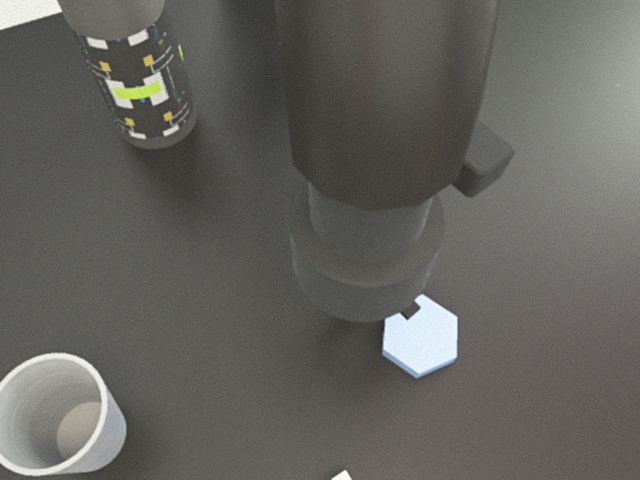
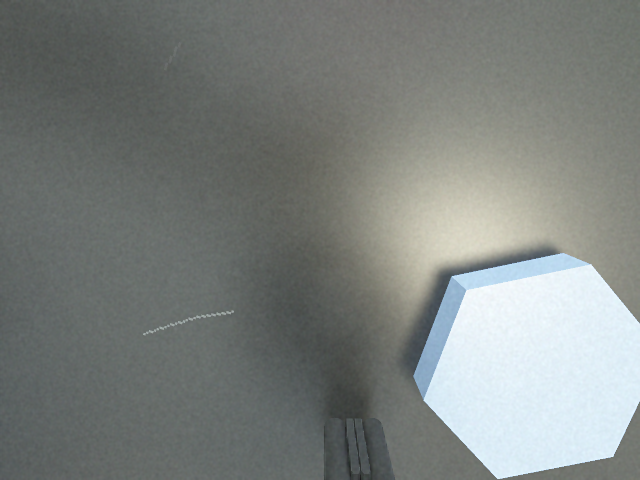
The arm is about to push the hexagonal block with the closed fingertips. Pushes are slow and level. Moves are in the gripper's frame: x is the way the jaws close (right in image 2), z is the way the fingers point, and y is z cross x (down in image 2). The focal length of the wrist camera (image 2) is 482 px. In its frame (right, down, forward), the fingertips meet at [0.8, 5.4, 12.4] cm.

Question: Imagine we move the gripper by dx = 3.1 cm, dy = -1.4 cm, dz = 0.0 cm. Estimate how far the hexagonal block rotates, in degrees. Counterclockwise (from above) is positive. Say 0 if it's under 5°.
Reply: 0

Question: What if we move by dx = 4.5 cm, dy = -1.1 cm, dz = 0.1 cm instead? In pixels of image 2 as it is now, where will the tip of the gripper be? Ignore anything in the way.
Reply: [528, 406]
